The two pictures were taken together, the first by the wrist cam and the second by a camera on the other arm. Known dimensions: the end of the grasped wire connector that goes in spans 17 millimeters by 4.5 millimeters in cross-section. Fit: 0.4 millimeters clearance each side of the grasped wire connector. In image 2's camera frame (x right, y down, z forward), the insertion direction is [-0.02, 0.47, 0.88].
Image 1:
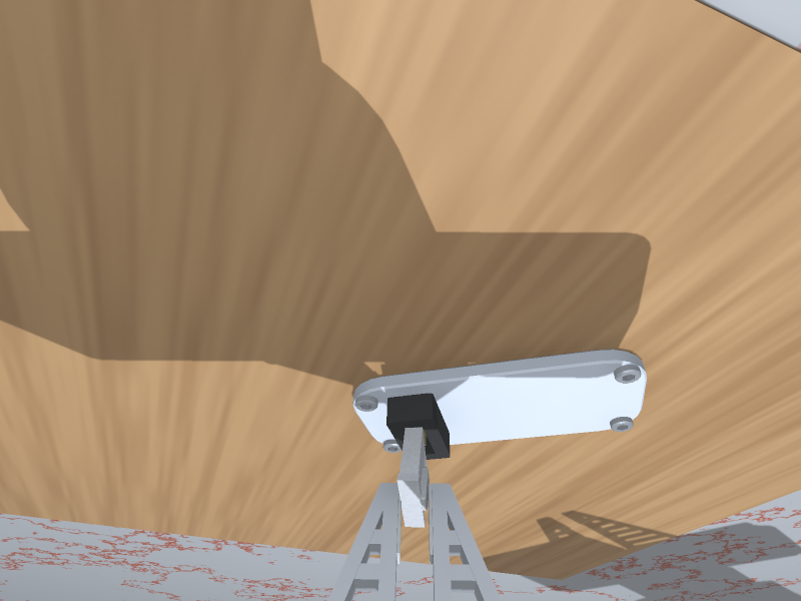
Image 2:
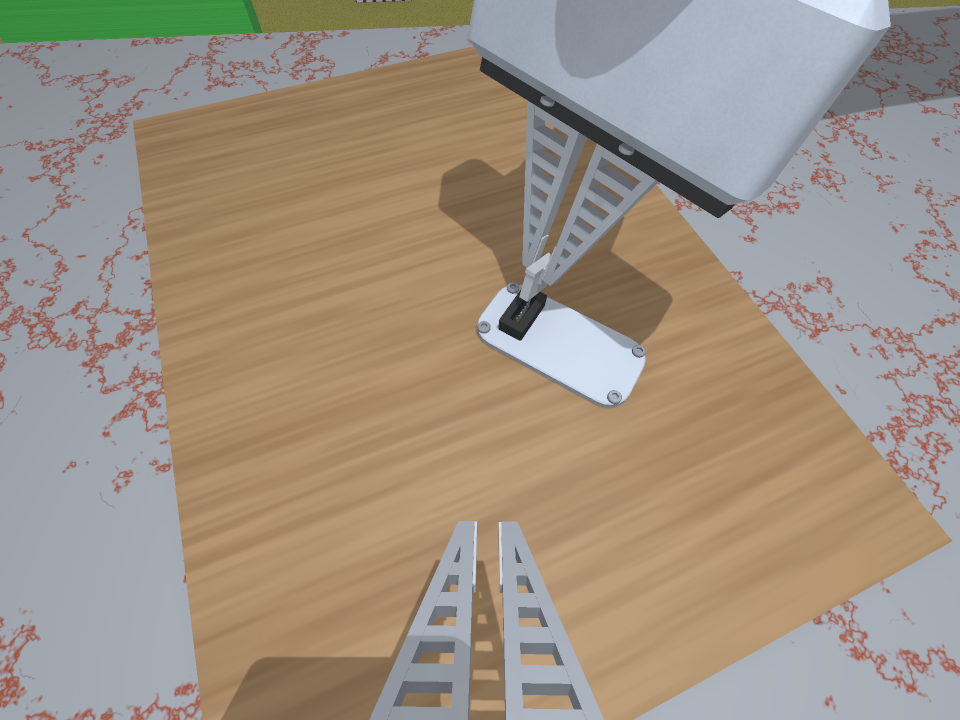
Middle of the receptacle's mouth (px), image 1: [419, 441]
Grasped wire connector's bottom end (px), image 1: [416, 448]
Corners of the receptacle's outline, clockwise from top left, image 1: [403, 428], [422, 426], [435, 453], [418, 455]
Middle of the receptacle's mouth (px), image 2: [523, 307]
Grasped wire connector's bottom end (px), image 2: [533, 292]
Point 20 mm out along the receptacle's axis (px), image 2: [528, 281]
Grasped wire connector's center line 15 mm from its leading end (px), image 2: [540, 266]
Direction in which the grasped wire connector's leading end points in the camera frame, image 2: [-0.15, 0.66, 0.73]
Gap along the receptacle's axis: 5 mm
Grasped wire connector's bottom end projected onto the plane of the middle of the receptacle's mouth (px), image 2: [531, 298]
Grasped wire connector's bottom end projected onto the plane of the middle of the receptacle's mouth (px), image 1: [416, 430]
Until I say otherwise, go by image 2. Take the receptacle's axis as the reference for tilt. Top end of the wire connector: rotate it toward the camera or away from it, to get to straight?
Toward
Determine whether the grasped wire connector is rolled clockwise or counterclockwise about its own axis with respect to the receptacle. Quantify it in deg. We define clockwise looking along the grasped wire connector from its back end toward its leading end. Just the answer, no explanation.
Clockwise, 7.8 degrees
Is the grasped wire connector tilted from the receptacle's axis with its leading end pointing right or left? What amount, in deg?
Left, 5.0 degrees
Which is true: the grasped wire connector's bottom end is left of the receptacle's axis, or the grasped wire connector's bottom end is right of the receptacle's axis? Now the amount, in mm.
Right, 3 mm
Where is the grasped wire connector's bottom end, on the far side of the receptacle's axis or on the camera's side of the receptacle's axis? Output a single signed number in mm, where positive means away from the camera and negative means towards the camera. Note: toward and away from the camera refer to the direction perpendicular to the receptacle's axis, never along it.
6
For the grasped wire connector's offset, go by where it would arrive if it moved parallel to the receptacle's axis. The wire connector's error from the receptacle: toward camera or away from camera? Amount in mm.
Away from camera, 6 mm.
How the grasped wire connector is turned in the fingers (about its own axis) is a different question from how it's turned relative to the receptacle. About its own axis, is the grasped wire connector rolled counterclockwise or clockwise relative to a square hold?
Counterclockwise
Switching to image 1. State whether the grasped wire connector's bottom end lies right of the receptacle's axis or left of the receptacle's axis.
Left
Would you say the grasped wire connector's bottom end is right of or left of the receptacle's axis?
Left
